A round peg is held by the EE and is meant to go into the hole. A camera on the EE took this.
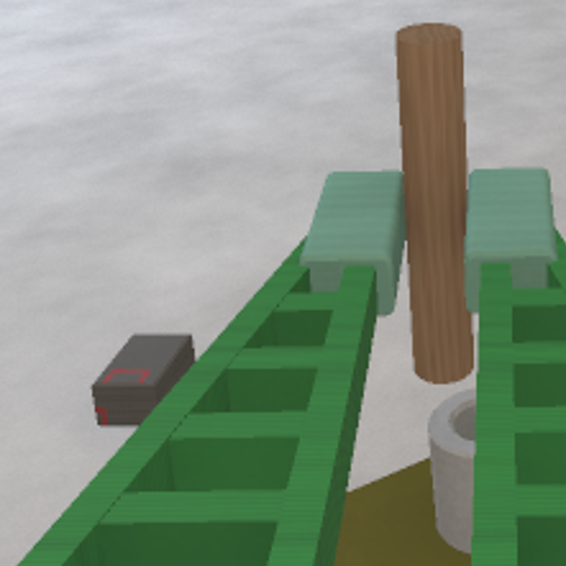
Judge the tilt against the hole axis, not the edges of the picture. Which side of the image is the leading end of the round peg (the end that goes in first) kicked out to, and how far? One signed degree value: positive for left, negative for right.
2°
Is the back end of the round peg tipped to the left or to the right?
right
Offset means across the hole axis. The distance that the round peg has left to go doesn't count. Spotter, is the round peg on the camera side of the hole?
No
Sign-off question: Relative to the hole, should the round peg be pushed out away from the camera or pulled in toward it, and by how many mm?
In toward the camera, 2.2 mm
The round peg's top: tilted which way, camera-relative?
Toward the camera.
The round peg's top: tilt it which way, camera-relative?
Away from the camera.
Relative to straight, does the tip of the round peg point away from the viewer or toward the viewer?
away
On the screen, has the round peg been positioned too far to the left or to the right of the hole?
It has been positioned too far to the left.
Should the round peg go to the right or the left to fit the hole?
It should go to the right.
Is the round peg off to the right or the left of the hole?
It's off to the left.
